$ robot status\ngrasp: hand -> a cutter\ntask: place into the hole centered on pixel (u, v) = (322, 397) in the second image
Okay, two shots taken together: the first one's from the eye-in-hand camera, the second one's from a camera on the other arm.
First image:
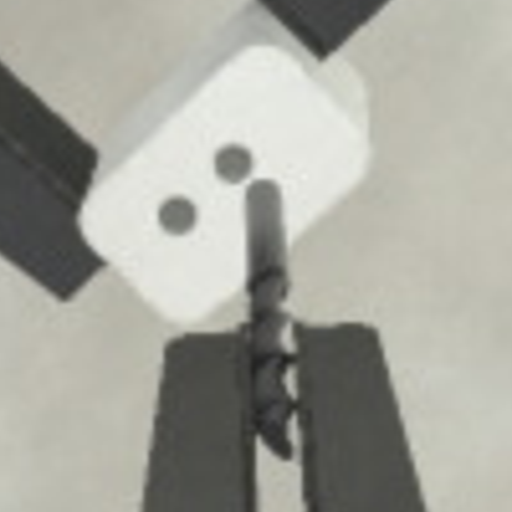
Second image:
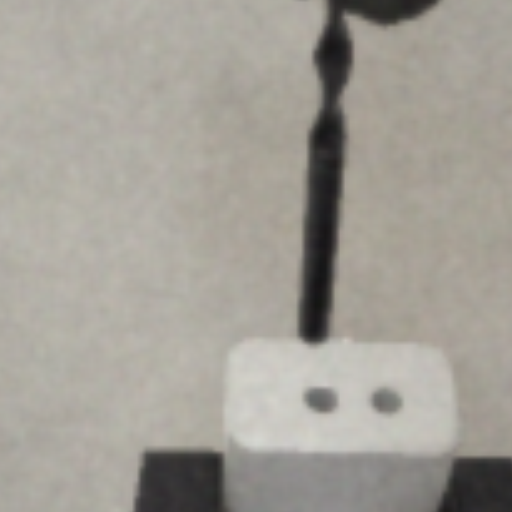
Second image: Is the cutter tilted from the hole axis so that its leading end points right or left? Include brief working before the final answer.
Leading end at [313, 335]
30 mm back along its center line: [330, 89]
If it were straight, that would be at [344, 94]
The difference has a component of 13.9 px left
At about 11.79 px/mm, that's 13.9 / 11.79 = 1.2 mm
Its tail end leans asin(1.2 / 30) = 2° that way, so its leading end points right
Answer: Right

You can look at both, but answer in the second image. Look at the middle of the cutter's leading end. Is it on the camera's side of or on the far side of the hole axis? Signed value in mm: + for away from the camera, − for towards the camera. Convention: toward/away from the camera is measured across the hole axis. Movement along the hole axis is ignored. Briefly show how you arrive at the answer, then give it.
The second image: leading end at [313, 335], hole at [322, 397]
The first image: leading end at [263, 196], hole at [233, 165]
Let g be the gap along the axis, d the offset away from the second image's camera, and s the offset to the right in the second image
s ≈ -1.9 mm
In the second image it looks 6.1 mm out along the axis: 0.66 g + 0.75 d + 0.01 s = 6.1
In the first image it looks 2.9 mm across the axis (right is positive): 0.67 d - 0.74 s = 2.9
Solving: g = 6.7 mm, d = 2.2 mm
Answer: 2.2
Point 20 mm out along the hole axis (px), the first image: [223, 234]
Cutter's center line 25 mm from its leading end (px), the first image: [268, 289]
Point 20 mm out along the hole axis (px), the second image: [343, 258]
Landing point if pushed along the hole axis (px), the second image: [307, 379]
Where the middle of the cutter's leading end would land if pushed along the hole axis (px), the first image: [265, 174]

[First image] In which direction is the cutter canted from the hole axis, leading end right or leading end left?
Left
